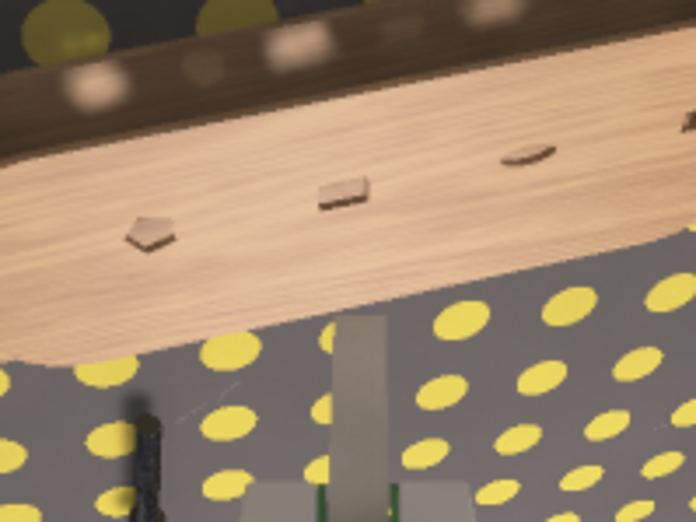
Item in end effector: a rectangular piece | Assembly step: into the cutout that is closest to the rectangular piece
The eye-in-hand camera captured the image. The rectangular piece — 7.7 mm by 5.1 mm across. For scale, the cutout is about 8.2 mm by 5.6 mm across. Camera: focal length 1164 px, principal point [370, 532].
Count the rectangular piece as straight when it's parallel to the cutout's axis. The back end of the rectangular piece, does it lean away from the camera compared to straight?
No
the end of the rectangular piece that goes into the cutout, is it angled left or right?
right
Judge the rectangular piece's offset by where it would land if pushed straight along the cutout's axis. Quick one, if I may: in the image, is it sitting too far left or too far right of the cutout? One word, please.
left
